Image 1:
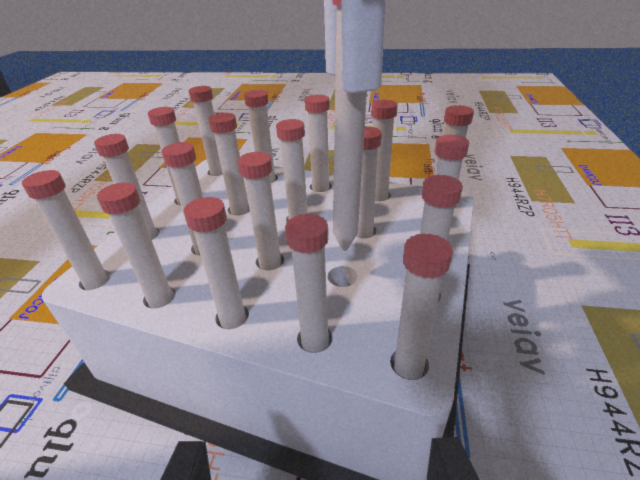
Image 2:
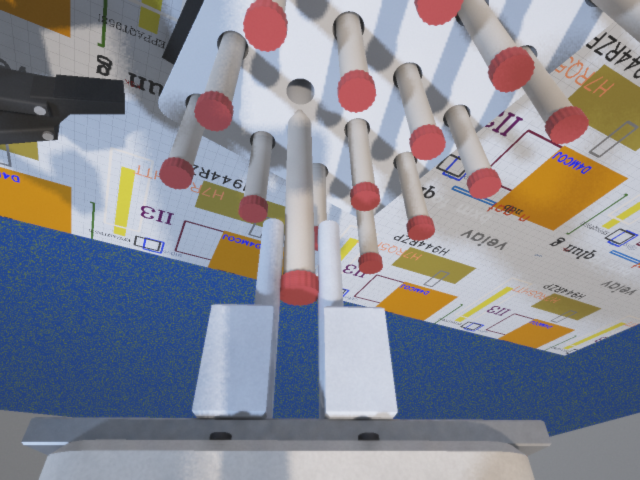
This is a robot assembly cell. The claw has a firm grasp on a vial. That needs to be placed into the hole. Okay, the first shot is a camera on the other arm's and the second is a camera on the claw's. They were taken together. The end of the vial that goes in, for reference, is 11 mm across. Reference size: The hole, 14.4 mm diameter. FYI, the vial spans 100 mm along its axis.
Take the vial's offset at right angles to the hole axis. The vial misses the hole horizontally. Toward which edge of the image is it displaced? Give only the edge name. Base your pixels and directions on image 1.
right
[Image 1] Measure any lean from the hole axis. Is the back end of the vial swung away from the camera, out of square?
Yes
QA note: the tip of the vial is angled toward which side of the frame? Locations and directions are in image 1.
Left
